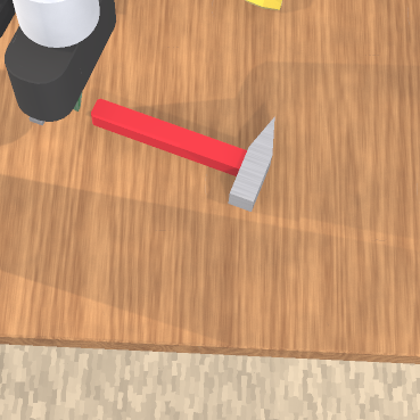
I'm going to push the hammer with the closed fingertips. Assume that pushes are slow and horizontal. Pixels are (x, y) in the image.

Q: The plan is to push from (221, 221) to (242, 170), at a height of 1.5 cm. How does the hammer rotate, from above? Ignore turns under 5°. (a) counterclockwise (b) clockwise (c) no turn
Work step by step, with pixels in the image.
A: In the image, it goes mostly up.
The center of mass is at (245, 166).
The push's line passes through the center of mass.
Pushing up, through the center of mass, slides it with almost no turn.
Answer: c
